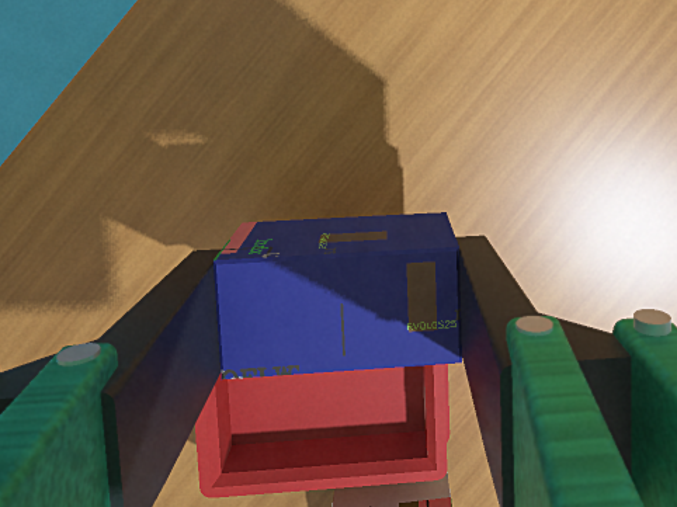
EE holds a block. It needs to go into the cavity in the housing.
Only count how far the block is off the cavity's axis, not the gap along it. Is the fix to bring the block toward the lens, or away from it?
Away from the lens, 38.5 mm.
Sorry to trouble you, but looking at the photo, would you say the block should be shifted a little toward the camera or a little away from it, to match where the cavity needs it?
away
